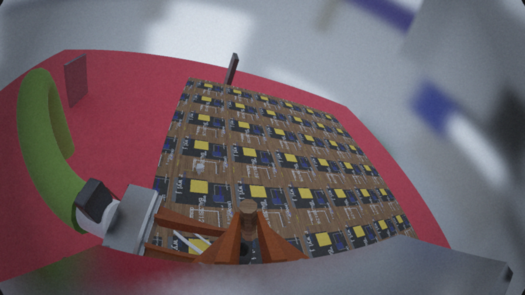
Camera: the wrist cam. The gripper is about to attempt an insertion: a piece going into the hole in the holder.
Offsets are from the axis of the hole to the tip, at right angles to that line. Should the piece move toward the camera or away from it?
toward

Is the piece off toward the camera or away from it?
away

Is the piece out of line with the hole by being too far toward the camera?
No

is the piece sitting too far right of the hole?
yes

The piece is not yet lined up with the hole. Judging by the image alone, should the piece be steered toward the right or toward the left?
Toward the left

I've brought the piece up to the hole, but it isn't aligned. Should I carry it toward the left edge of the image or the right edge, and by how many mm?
The left edge, 3.8 mm

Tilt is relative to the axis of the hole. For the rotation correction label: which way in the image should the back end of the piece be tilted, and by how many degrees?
Right, 9°

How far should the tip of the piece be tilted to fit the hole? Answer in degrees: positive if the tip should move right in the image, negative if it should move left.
-9°

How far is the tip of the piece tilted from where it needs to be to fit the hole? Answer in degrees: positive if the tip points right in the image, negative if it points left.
+9°
